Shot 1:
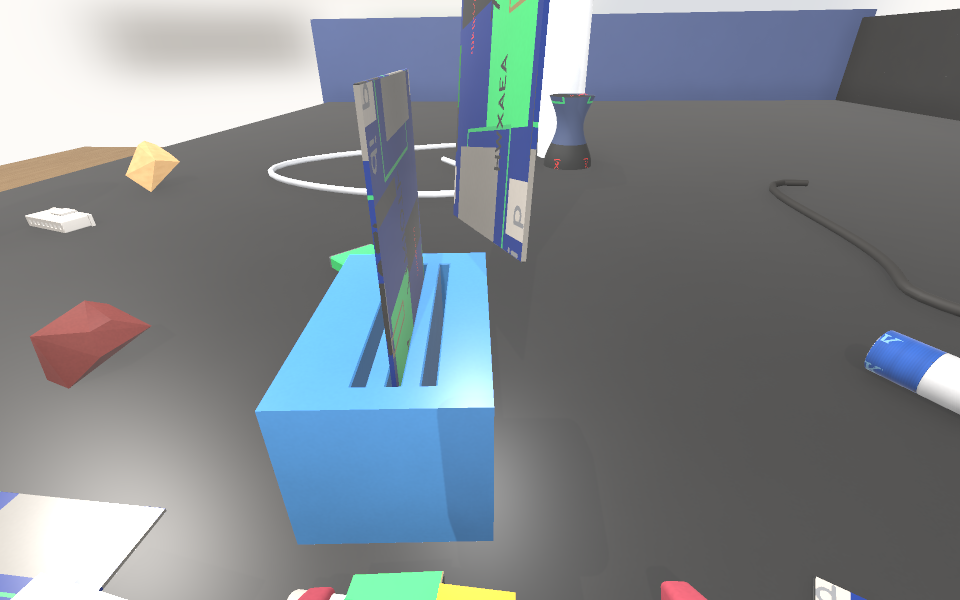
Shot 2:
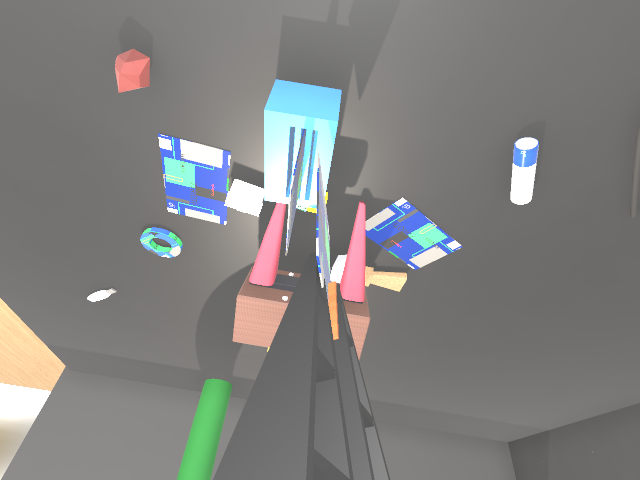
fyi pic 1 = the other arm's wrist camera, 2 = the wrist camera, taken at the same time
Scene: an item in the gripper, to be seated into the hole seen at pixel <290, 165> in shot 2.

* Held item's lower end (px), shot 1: (480, 233)
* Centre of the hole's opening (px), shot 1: (383, 311)
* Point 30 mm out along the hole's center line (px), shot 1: (367, 188)
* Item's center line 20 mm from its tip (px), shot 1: (486, 136)
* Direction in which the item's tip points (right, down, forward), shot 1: [-0.06, 0.95, 0.31]
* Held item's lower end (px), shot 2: (323, 193)
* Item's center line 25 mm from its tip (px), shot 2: (324, 217)
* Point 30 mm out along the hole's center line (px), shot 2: (282, 197)
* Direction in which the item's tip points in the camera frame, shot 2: [0.00, -0.63, 0.77]
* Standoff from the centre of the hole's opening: 20.2 mm
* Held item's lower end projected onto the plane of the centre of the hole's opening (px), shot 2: (326, 172)
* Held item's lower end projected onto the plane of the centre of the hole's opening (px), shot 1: (481, 313)
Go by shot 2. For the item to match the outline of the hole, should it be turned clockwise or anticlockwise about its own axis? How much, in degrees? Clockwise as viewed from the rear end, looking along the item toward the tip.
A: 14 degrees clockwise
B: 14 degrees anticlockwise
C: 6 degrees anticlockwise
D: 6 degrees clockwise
A
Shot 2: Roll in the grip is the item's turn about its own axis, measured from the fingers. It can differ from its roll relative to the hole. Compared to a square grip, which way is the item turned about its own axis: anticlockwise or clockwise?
Clockwise
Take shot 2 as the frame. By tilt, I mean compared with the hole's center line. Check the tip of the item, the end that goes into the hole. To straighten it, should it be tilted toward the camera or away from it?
Toward the camera
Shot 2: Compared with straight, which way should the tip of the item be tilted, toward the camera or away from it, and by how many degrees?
Toward the camera, 11°
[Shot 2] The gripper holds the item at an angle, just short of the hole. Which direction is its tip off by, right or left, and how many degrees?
Left, 4 degrees
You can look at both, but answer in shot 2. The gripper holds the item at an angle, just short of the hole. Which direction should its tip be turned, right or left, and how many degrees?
Right, 4 degrees
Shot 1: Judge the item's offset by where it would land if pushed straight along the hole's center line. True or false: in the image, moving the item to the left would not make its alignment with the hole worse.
True
